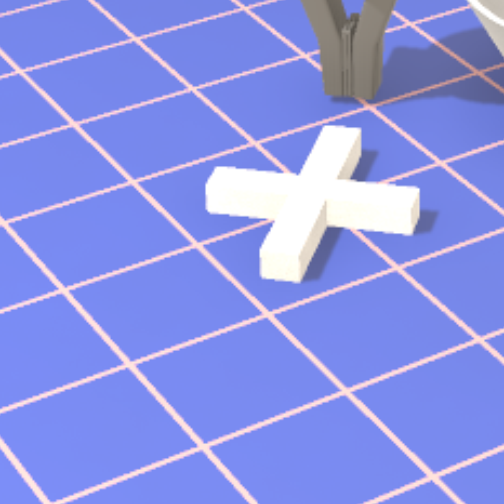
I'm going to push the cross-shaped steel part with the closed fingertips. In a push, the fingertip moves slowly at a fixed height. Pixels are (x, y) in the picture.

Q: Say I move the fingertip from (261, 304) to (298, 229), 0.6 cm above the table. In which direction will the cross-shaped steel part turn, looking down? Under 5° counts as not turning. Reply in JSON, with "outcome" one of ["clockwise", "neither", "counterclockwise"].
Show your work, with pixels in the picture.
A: In the picture, it goes mostly up.
The center of mass is at (313, 200).
The push's line passes through the center of mass.
Pushing up, through the center of mass, slides it with almost no turn.
Answer: {"outcome": "neither"}
